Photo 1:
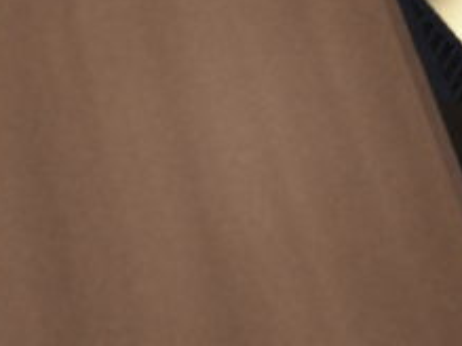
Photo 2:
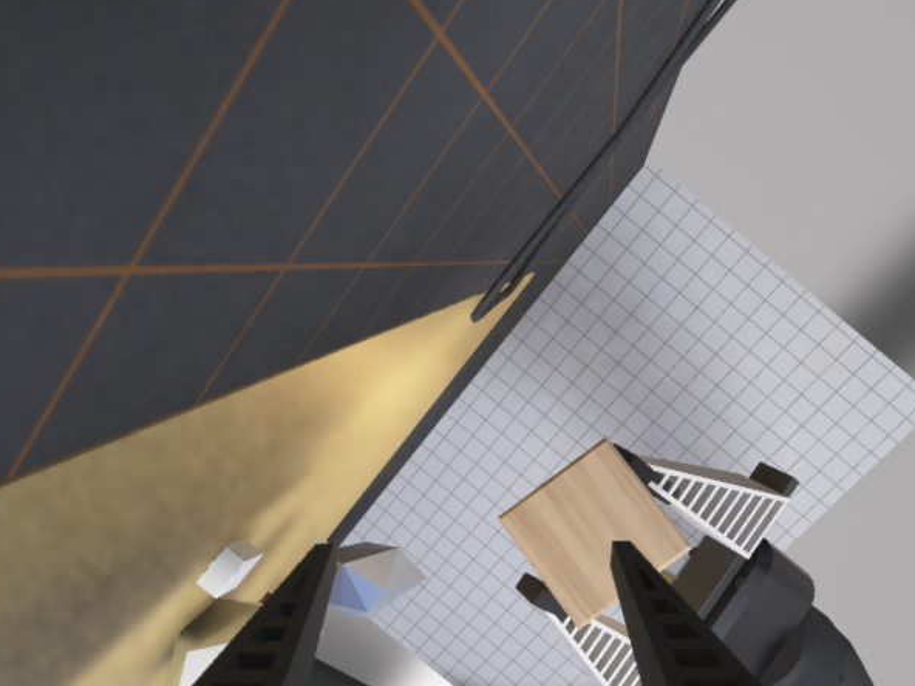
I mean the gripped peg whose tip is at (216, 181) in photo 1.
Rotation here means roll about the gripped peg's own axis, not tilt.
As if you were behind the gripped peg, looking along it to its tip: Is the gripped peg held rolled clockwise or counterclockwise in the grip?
counterclockwise
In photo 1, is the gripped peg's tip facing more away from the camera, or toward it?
away
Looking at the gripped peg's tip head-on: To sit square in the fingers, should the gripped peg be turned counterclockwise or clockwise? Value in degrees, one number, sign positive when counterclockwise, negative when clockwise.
19
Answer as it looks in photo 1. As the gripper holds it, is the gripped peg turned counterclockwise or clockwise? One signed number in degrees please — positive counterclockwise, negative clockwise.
19
